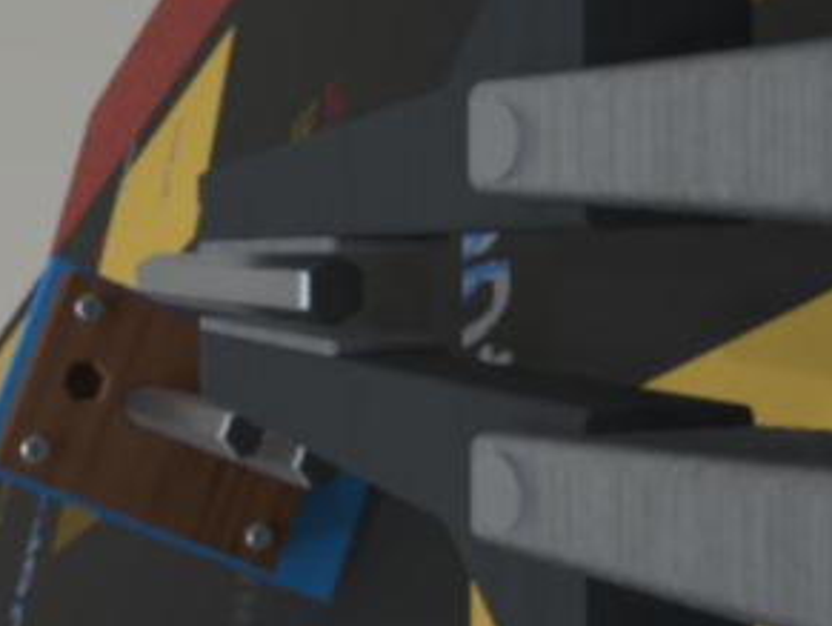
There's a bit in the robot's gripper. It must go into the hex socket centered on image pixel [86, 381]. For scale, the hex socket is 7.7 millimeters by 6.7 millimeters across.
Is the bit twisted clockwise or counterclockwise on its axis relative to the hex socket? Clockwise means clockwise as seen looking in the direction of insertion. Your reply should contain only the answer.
Counterclockwise
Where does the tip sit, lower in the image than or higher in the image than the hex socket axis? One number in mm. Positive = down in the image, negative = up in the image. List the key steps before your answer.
Tip at (154, 276), hex socket at (86, 381)
Gap along the axis ≈ 34.0 mm
Pushed straight in, it lands at (101, 284)
Its miss has a component of 97.6 px up in the image
Scale that way ≈ 5.44 px/mm
Offset = 97.6 / 5.44 = 17.9 mm
Answer: -17.9
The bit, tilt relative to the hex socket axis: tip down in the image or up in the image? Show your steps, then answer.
Tip at (154, 276)
50 mm back along its center line: (294, 287)
If it were straight, that would be at (291, 258)
The difference has a component of 28.6 px down in the image
At about 9.46 px/mm, that's 28.6 / 9.46 = 3.0 mm
Its rear end leans asin(3.0 / 50) = 3° that way, so its tip points up in the image
Answer: Up
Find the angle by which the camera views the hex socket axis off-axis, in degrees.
13°
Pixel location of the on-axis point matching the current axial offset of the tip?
(136, 395)
